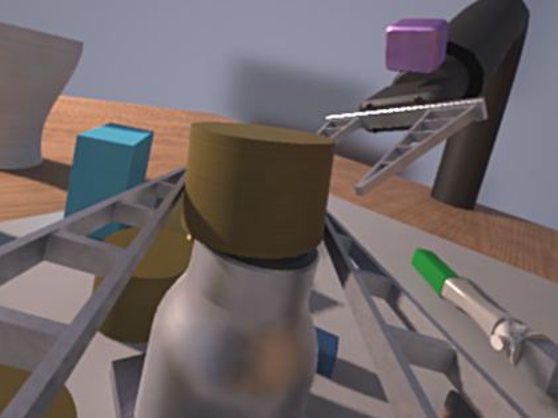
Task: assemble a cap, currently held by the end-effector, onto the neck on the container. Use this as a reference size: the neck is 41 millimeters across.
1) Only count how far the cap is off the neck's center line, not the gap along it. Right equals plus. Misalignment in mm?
-3 mm
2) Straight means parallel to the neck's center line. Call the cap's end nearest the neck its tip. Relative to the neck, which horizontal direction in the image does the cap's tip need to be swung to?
Left
